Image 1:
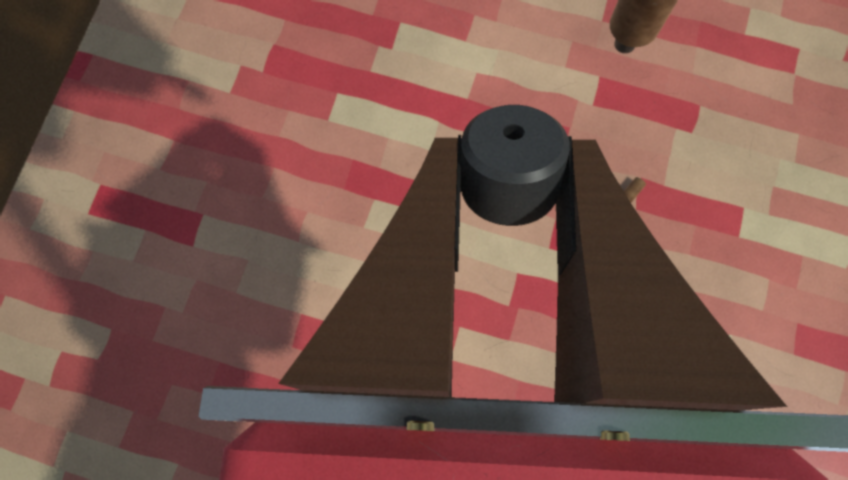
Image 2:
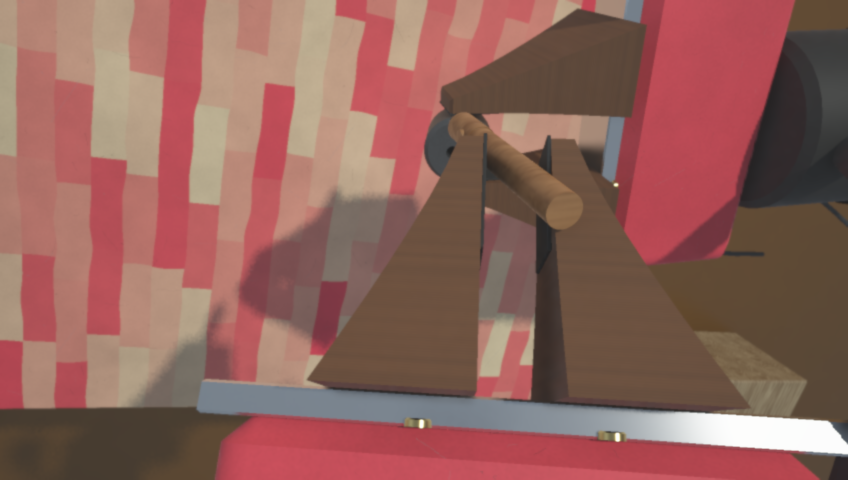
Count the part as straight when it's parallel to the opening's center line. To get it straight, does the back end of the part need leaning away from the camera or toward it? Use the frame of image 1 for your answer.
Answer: Away from the camera
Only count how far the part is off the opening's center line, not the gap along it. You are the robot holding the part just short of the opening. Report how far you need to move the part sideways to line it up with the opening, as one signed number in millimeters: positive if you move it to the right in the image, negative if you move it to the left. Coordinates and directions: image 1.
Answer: -16.8 mm
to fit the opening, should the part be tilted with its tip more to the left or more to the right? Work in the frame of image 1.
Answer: right
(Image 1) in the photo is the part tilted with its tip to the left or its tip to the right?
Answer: left
